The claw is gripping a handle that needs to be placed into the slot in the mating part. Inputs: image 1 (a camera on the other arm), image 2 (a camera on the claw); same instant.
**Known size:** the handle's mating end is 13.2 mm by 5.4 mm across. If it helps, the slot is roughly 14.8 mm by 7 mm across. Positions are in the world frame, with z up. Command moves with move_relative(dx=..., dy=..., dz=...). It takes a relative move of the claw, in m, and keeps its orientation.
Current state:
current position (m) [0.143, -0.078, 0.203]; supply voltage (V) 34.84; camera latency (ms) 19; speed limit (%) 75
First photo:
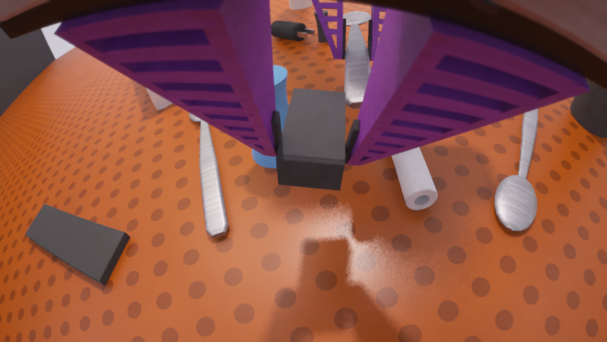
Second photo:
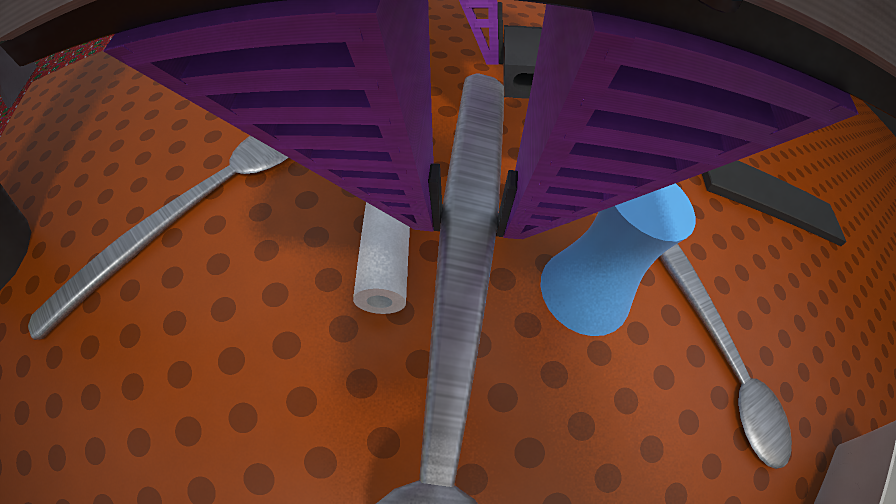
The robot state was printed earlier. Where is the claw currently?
[0.143, -0.078, 0.203]

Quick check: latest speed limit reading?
75%
